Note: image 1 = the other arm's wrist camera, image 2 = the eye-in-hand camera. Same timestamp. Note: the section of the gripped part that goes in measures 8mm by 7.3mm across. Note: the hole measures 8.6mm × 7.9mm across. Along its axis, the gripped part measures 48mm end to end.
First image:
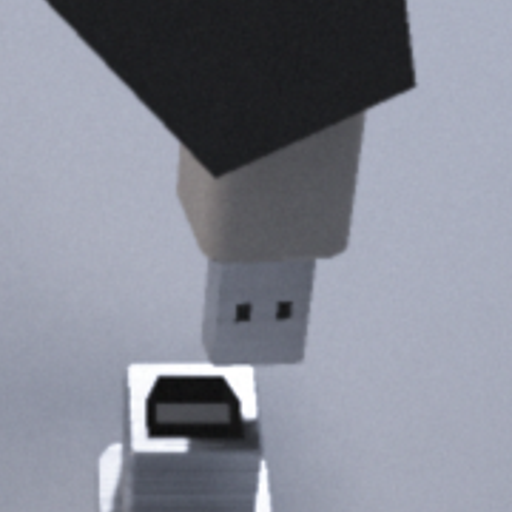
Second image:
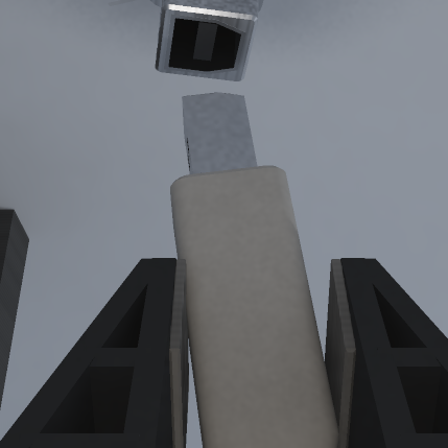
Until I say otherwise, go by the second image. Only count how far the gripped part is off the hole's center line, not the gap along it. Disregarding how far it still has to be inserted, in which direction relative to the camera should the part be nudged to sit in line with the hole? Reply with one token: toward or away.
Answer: toward
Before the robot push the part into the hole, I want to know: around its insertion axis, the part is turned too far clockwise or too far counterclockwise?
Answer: Too far counterclockwise
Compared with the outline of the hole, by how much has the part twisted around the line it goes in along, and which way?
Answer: Anticlockwise, 8°.
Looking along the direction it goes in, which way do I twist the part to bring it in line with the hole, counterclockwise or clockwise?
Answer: Twist it 8° clockwise.
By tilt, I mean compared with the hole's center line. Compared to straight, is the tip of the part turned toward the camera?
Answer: Yes
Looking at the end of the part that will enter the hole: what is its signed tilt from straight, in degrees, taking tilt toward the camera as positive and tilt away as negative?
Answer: 2°
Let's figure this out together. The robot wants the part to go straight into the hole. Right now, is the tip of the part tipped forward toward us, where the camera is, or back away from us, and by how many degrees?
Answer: Forward toward us, 2 degrees.
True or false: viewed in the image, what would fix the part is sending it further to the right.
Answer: False
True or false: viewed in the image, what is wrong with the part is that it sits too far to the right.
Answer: True
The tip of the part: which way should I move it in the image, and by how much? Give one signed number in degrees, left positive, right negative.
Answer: -10°
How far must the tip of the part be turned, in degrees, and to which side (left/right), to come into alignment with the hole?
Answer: 10 degrees, right
